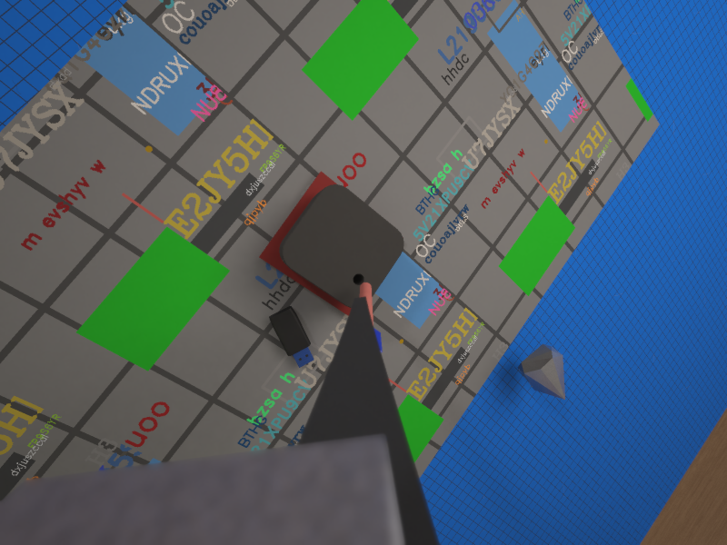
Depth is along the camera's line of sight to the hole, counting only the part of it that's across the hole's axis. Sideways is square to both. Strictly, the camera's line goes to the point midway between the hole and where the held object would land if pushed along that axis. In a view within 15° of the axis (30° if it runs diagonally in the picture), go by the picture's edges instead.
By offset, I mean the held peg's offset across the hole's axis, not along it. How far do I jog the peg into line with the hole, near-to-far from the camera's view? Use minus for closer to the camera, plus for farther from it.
-2.6 mm
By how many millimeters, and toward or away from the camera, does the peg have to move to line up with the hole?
2.6 mm toward the camera.
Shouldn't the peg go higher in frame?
Yes
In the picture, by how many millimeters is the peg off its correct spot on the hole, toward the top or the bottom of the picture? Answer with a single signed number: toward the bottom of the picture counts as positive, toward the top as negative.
+2.8 mm
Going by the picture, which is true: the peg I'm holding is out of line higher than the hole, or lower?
lower
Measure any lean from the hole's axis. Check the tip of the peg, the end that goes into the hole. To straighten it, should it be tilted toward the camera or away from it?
Toward the camera
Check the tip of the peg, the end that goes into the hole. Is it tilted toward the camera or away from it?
Away from it
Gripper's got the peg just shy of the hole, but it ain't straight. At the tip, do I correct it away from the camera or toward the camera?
Toward
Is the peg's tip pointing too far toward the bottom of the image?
No
